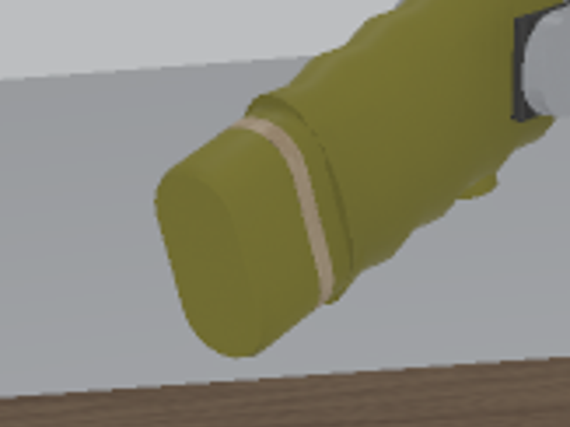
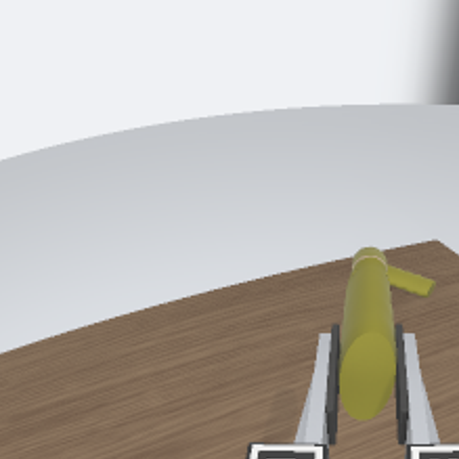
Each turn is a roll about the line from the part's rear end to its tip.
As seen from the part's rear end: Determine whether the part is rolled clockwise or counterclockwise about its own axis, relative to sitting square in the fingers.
Clockwise
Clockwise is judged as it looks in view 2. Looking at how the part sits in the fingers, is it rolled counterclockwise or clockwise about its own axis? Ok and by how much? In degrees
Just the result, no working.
Clockwise, 7.1°
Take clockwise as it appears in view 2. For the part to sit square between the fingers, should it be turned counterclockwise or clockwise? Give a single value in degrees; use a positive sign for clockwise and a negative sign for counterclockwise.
-7.1
